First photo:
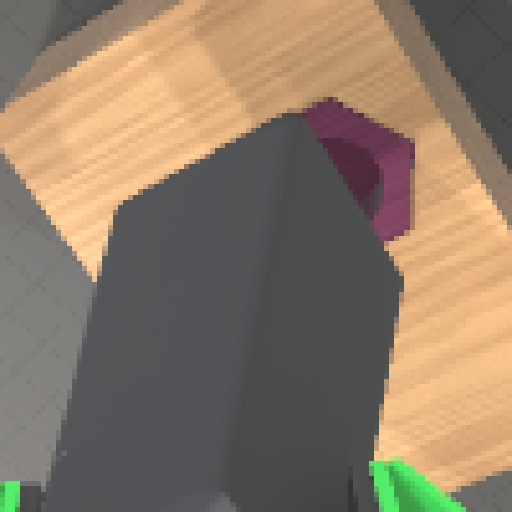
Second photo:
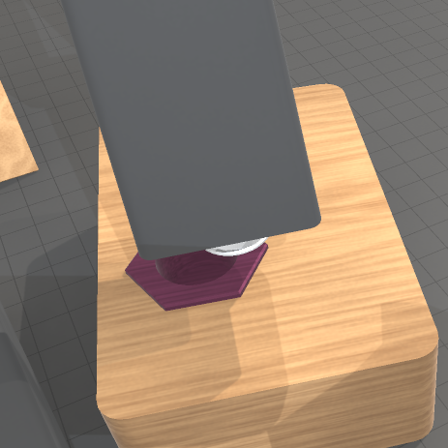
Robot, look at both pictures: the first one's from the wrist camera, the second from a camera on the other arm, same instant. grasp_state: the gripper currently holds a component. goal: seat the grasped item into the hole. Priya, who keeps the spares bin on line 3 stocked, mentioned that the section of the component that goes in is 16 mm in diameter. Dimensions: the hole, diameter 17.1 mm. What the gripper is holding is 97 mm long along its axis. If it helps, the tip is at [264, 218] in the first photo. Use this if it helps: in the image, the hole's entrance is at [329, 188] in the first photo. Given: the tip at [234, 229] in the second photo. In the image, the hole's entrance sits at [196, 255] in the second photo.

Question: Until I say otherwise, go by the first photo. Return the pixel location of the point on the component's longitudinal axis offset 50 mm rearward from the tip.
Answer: [231, 375]

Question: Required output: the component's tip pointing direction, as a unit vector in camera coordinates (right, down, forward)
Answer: [0.17, -0.41, 0.90]

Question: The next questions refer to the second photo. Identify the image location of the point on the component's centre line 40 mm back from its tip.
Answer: [187, 49]

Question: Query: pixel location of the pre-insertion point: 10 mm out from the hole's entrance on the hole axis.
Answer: [187, 219]

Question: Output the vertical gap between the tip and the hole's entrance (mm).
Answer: 8.4 mm

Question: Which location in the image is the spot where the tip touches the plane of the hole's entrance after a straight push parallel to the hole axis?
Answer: [241, 259]

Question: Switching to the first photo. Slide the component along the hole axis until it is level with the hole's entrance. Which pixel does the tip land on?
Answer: [269, 195]

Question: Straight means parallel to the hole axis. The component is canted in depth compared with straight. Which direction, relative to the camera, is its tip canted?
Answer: Away from the camera

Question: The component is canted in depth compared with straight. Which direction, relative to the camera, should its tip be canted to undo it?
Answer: Toward the camera

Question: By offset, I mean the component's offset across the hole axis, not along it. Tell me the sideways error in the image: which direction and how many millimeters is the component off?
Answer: Left, 9.1 mm

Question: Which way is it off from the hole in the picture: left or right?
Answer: Left

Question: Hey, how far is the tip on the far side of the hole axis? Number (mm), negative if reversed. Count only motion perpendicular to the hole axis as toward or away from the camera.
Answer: 2.9

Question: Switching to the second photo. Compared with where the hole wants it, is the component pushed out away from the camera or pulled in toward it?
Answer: Pulled in

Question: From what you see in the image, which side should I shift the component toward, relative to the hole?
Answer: The left

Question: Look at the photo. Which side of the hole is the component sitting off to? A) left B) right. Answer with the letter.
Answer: B
